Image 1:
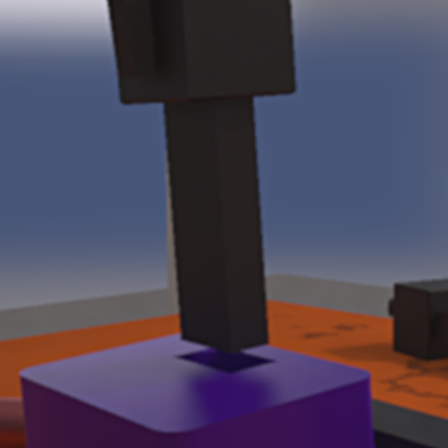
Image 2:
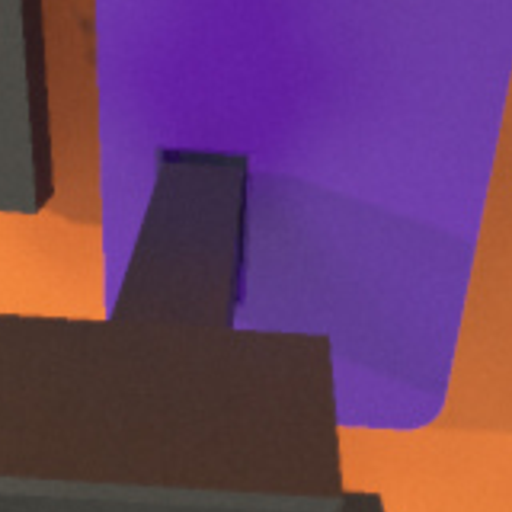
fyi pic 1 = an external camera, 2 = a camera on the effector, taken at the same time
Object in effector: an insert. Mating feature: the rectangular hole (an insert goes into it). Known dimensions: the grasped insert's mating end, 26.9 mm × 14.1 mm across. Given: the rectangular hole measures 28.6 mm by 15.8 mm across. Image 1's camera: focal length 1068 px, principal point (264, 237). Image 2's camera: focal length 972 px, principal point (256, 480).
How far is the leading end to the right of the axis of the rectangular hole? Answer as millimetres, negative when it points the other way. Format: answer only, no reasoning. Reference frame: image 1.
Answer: 0
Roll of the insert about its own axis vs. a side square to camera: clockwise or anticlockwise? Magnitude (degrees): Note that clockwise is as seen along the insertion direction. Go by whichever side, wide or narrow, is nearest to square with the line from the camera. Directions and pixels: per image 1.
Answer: anticlockwise, 35°
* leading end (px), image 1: (224, 342)
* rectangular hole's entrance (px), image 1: (224, 358)
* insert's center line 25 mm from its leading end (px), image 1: (218, 261)
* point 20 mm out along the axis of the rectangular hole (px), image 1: (219, 294)
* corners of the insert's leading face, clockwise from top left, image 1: (180, 340), (217, 331), (269, 344), (231, 353)
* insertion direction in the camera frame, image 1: [0.06, 0.99, 0.14]
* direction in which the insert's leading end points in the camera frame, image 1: [0.06, 0.99, 0.14]
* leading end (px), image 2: (200, 238)
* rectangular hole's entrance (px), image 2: (202, 231)
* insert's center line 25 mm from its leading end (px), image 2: (189, 295)
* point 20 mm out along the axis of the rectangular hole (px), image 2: (194, 273)
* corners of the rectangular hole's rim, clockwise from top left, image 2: (160, 151), (248, 157), (240, 304), (159, 298)
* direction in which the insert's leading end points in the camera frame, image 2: [0.02, -0.57, 0.82]
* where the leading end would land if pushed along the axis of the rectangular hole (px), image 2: (202, 228)
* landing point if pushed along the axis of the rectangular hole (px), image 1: (225, 359)
